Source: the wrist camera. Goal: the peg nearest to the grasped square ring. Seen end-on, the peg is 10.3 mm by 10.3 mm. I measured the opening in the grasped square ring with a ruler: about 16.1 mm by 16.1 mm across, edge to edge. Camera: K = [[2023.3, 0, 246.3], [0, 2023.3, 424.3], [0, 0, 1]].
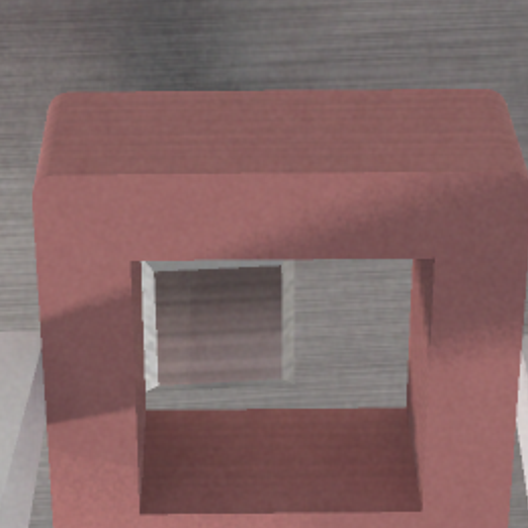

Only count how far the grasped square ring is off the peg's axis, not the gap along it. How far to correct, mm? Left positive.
4.0 mm
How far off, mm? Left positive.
-4.0 mm
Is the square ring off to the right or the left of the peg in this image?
The right
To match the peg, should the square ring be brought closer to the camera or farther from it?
Farther
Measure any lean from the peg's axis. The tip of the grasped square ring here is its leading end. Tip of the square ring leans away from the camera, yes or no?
No
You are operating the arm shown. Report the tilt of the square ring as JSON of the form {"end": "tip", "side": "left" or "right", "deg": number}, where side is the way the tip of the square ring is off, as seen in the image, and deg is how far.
{"end": "tip", "side": "right", "deg": 5}
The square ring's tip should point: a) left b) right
a
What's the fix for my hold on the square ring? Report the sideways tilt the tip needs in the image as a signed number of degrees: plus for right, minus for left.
-5°
